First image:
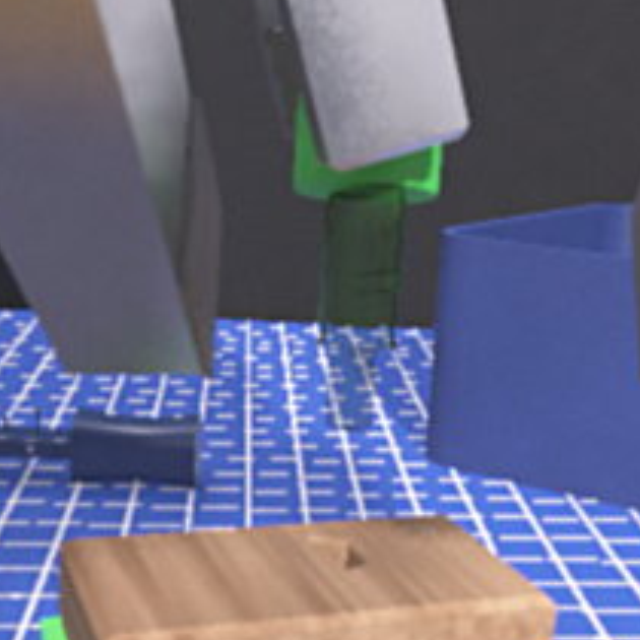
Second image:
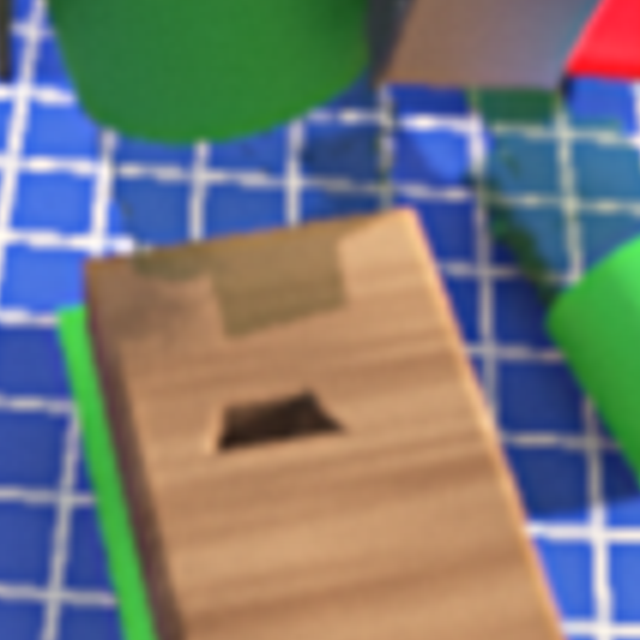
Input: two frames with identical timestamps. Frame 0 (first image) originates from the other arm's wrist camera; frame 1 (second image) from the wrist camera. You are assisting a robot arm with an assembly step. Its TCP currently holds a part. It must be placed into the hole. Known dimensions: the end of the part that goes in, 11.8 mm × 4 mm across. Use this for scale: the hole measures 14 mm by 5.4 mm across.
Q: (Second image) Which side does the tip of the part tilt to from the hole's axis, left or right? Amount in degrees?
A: right, 12°
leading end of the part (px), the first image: (349, 428)
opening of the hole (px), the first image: (341, 552)
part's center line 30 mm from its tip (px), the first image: (362, 225)
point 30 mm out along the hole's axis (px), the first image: (352, 362)
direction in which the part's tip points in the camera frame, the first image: [-0.07, 0.99, 0.12]
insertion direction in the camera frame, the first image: [-0.06, 0.94, 0.33]
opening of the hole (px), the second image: (269, 418)
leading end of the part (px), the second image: (283, 308)
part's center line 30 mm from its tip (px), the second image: (233, 87)
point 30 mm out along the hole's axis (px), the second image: (296, 244)
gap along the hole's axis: 19.8 mm
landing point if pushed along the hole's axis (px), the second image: (266, 417)
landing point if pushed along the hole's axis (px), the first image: (342, 551)
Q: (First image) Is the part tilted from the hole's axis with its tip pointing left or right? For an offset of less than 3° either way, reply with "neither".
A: neither
